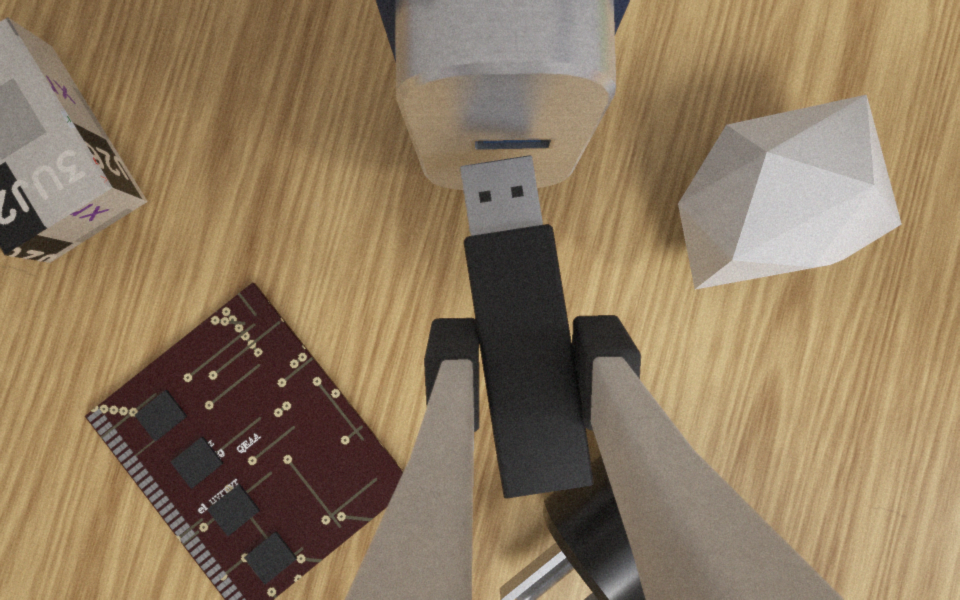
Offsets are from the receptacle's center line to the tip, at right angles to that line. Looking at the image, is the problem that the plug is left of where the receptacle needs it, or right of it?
It's left of it.

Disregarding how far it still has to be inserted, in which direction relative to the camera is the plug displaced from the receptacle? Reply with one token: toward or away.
away

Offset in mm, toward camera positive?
-1.1 mm

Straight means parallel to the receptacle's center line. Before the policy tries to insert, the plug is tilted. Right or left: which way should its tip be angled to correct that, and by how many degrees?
Right, 8 degrees
